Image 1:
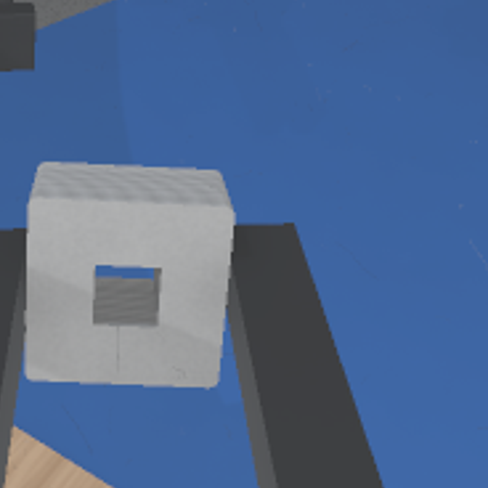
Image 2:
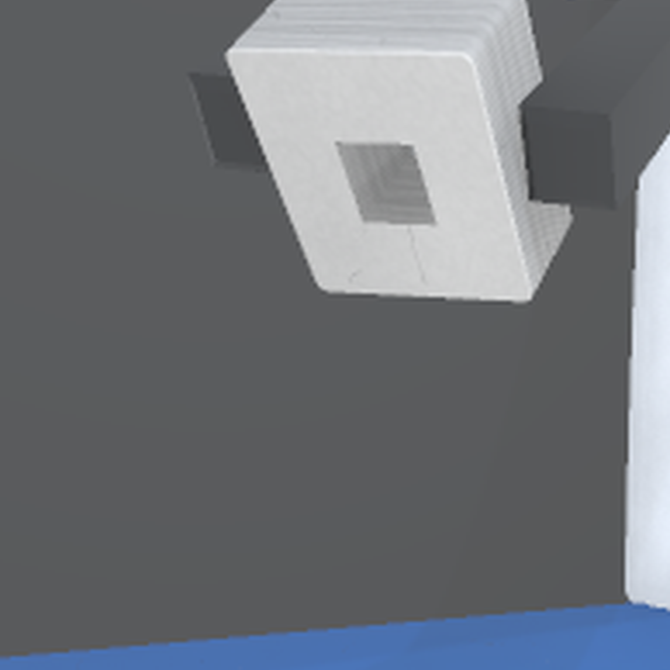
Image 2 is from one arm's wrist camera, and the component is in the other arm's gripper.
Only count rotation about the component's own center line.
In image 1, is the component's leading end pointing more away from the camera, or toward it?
away
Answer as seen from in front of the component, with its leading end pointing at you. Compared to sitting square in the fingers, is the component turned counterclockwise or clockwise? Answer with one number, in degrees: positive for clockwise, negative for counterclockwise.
-4
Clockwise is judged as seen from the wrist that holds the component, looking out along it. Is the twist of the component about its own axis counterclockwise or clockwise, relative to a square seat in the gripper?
clockwise
